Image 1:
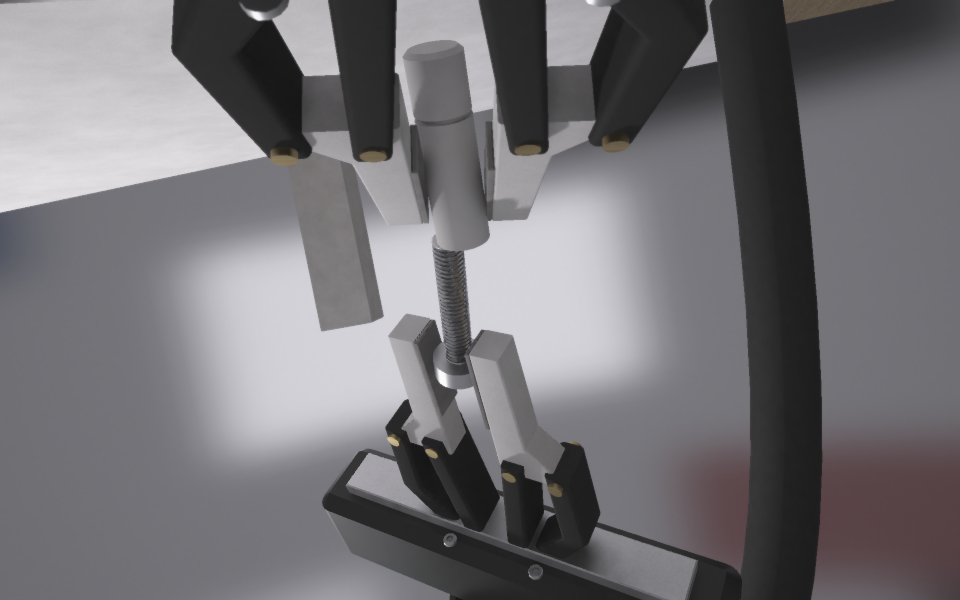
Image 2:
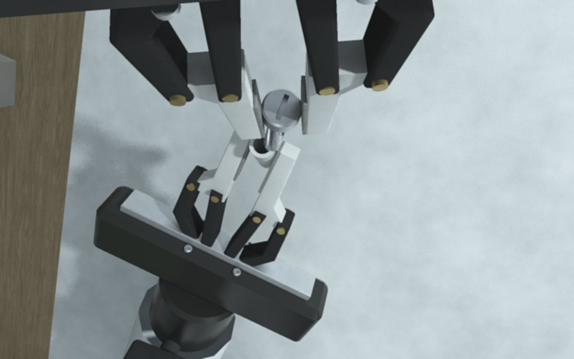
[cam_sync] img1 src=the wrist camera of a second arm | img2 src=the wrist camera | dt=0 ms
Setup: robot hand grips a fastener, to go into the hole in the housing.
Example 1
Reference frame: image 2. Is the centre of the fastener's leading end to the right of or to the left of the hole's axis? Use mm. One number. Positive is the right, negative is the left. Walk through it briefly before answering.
Tip at (271, 144), hole at (262, 144)
Gap along the axis ≈ 0.8 mm
Pushed straight in, it lands at (272, 144)
Its miss has a component of 9.7 px to the right
Scale that way ≈ 2.07 px/mm
Offset = 9.7 / 2.07 = 4.7 mm
=> 4.7
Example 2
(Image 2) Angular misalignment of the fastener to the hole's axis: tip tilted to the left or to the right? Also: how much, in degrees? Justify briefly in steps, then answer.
Tip at (271, 144)
30 mm back along its center line: (277, 123)
If it were straight, that would be at (267, 131)
The difference has a component of 9.9 px to the right
At about 2.45 px/mm, that's 9.9 / 2.45 = 4.0 mm
Its tail end leans asin(4.0 / 30) = 8° that way, so its tip points to the left
=> left, 8°
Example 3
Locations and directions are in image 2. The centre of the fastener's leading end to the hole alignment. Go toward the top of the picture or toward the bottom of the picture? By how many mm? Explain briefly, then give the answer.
Tip at (271, 144), hole at (262, 144)
Gap along the axis ≈ 0.8 mm
Pushed straight in, it lands at (272, 144)
Its miss has a component of 0.4 px toward the top of the picture
Scale that way ≈ 2.05 px/mm
Offset = 0.4 / 2.05 = 0.2 mm
=> down, 0.2 mm
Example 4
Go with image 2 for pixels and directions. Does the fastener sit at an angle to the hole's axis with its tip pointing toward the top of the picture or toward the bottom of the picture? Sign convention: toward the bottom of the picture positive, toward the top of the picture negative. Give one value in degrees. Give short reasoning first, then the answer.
Tip at (271, 144)
30 mm back along its center line: (277, 123)
If it were straight, that would be at (267, 131)
The difference has a component of 8.0 px toward the top of the picture
At about 2.41 px/mm, that's 8.0 / 2.41 = 3.3 mm
Its tail end leans asin(3.3 / 30) = 6° that way, so its tip points toward the bottom of the picture
=> 6
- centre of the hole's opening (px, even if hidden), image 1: (463, 238)
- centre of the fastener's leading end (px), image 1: (447, 238)
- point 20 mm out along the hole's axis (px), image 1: (474, 306)
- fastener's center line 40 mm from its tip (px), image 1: (459, 352)
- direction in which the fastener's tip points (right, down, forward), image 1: [-0.05, -0.74, -0.67]
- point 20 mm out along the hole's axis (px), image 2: (258, 136)
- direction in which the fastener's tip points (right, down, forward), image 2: [-0.11, 0.20, 0.97]
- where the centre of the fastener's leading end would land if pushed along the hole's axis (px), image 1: (446, 235)
